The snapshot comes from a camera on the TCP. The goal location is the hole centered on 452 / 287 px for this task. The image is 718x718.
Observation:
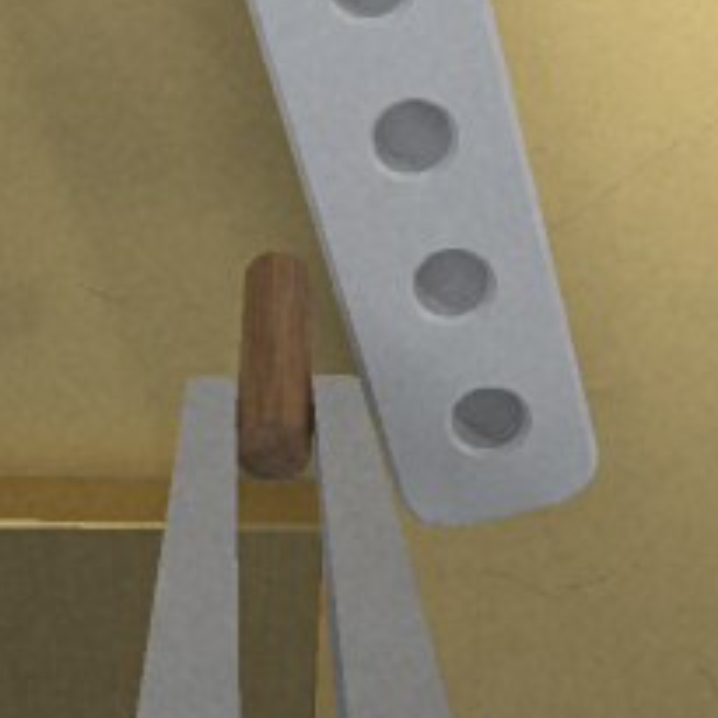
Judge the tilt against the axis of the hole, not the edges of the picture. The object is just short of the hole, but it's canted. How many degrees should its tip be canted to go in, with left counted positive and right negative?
+3°

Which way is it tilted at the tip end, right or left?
right

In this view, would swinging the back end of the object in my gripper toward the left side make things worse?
Yes

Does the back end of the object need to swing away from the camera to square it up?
No

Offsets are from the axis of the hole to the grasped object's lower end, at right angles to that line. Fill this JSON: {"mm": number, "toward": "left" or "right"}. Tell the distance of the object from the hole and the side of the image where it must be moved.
{"mm": 20, "toward": "right"}

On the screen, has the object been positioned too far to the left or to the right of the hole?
It has been positioned too far to the left.

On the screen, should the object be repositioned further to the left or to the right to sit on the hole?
It should be repositioned further to the right.

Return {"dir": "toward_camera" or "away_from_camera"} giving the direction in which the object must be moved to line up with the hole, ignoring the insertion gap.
{"dir": "away_from_camera"}

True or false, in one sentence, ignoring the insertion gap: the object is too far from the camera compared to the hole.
False, it is not too far from the camera.

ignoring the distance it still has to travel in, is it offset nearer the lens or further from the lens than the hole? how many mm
nearer the lens, 6 mm
